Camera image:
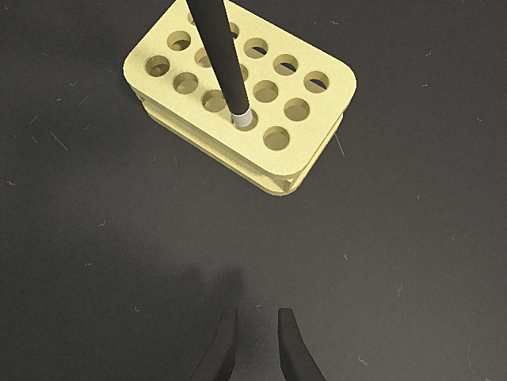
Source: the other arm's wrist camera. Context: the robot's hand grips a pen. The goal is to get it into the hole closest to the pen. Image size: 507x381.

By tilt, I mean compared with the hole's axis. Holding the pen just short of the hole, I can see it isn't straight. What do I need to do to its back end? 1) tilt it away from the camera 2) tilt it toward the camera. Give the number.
1
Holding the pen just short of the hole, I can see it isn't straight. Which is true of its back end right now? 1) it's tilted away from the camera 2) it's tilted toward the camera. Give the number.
2
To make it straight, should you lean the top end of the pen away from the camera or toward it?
away
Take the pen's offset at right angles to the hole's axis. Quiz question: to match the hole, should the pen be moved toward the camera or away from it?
Away from it
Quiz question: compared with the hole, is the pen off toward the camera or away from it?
Toward it
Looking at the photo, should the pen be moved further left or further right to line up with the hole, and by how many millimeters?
Further right, 0.8 mm
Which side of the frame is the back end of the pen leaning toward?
Left
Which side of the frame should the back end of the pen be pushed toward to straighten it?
Right
